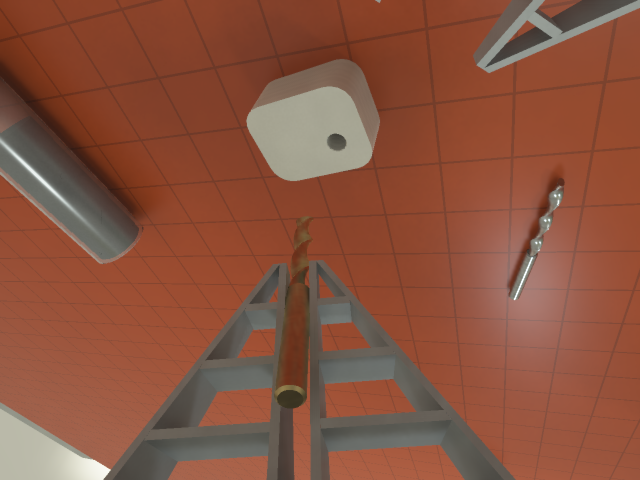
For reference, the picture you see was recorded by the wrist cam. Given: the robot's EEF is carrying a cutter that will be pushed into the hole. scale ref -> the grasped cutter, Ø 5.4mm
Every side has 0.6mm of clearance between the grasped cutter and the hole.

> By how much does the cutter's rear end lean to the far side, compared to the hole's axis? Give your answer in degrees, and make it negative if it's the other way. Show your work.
If it were straight, the cutter would be seen about 47° from end-on
It's seen about 25° from end-on
Its rear end leans 47 - 25 = 22° to the near side, so its leading end points to the far side
Answer: -22
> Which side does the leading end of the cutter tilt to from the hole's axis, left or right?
Left
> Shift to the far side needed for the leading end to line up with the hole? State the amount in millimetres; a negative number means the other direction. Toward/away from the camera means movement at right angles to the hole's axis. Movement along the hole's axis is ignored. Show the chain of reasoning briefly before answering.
Leading end at (304, 220), hole at (336, 142)
Gap along the axis ≈ 30.3 mm
Pushed straight in, it lands at (326, 159)
Its miss has a component of 19.6 px to the far side
Scale that way ≈ 2.39 px/mm
Offset = 19.6 / 2.39 = 8.2 mm
Answer: -8.2
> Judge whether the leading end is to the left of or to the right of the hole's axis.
Left
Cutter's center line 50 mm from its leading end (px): (296, 327)
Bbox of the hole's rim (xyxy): [326, 134, 346, 150]
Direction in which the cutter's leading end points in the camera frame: [0.00, -0.47, 0.88]
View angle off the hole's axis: 36°
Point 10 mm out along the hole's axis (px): (330, 160)
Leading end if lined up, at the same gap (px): (314, 202)
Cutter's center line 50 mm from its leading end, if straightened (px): (249, 371)
